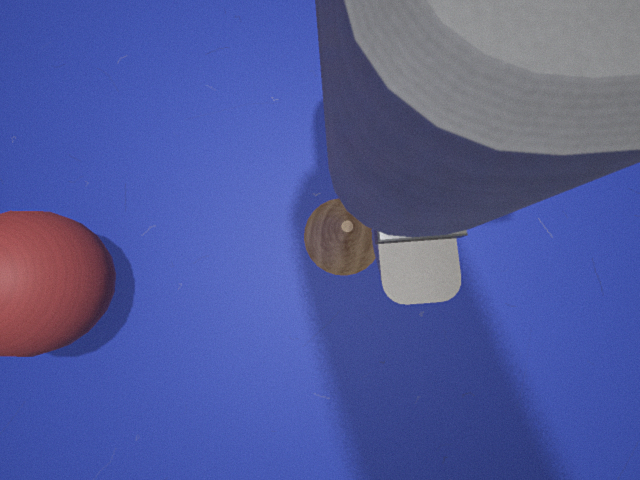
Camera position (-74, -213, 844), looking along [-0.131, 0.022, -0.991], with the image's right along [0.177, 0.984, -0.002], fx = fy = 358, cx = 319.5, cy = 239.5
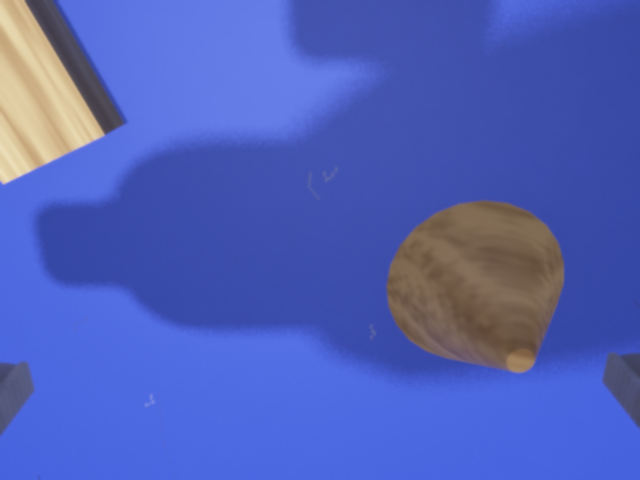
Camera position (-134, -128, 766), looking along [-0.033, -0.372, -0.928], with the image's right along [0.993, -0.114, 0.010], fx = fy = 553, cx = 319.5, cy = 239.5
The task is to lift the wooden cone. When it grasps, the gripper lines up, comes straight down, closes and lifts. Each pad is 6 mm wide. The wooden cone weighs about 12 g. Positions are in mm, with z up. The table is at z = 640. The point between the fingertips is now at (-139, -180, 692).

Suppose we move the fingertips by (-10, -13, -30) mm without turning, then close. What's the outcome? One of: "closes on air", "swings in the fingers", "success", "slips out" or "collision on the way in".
collision on the way in

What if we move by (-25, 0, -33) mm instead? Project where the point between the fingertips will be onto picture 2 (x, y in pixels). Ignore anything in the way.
(203, 292)
